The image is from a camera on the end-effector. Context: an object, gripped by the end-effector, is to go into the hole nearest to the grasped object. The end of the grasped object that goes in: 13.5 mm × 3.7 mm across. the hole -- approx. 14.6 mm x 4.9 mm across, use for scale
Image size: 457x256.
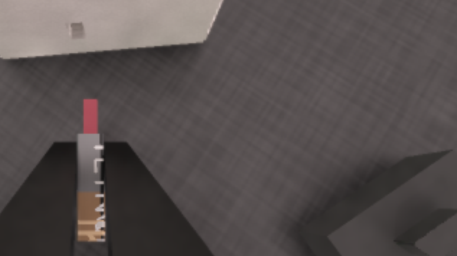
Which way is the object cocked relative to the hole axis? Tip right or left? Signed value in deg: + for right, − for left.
3
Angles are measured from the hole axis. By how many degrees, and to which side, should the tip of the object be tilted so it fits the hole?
3° to the left
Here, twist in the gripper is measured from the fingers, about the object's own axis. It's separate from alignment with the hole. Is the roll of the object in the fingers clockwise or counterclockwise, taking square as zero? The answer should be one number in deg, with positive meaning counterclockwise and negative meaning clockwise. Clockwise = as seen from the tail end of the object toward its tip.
0
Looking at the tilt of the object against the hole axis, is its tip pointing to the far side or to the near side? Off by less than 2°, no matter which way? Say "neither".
neither
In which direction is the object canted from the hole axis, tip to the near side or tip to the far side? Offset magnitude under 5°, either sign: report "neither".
neither
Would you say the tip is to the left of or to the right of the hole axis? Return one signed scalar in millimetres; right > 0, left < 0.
2.7
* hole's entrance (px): (76, 31)
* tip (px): (90, 103)
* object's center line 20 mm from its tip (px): (90, 175)
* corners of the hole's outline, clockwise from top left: (65, 23), (82, 22), (87, 38), (71, 39)
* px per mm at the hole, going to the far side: 1.1
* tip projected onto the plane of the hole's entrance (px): (85, 30)
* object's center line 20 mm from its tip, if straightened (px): (94, 175)
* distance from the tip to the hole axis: 2.7 mm
